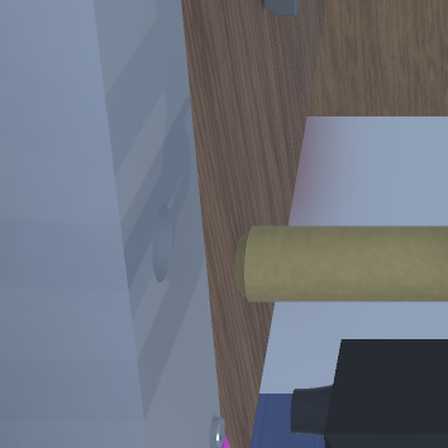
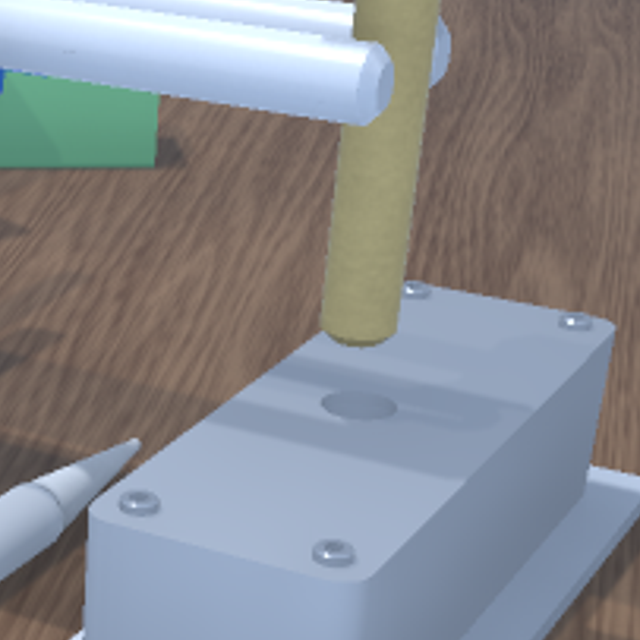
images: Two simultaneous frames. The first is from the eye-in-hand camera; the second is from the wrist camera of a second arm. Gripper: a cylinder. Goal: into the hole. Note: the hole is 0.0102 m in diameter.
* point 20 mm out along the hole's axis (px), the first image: (312, 243)
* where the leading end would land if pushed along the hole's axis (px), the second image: (347, 412)
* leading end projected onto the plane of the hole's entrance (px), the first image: (164, 263)
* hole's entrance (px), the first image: (162, 243)
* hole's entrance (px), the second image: (359, 405)
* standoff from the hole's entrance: 10.2 mm
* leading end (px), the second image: (356, 338)
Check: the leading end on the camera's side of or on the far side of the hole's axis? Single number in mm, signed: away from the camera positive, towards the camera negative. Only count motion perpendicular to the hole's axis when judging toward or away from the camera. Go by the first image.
1.4
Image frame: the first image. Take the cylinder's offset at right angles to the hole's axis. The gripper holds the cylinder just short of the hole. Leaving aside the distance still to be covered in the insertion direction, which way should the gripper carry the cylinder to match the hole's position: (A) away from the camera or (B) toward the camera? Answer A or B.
B
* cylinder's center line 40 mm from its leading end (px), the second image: (396, 15)
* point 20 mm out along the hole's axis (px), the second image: (377, 258)
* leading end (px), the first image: (240, 263)
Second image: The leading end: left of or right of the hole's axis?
left
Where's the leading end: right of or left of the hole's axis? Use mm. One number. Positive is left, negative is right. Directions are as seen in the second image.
1.3
